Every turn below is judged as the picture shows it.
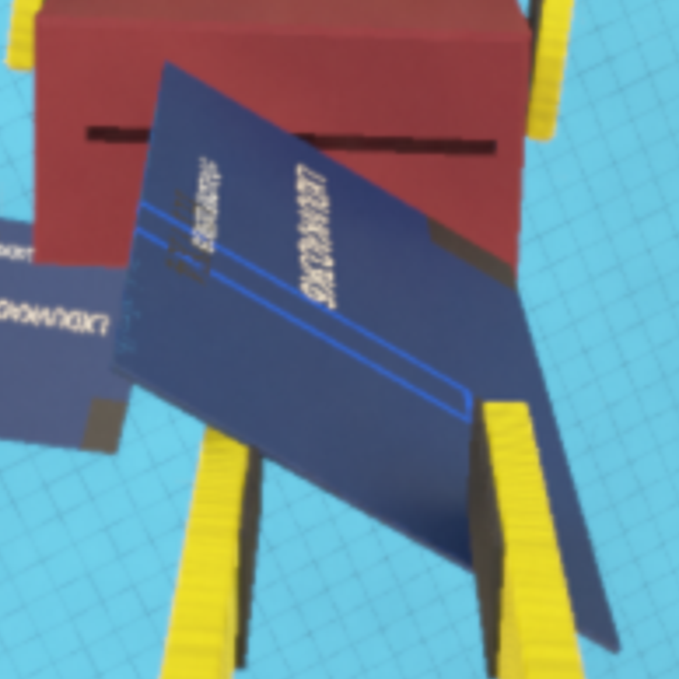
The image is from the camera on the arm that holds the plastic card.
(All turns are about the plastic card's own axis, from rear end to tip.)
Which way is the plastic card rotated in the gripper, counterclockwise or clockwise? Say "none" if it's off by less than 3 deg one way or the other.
clockwise
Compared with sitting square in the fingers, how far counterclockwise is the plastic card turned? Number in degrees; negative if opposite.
-31
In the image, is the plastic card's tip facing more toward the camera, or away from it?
away
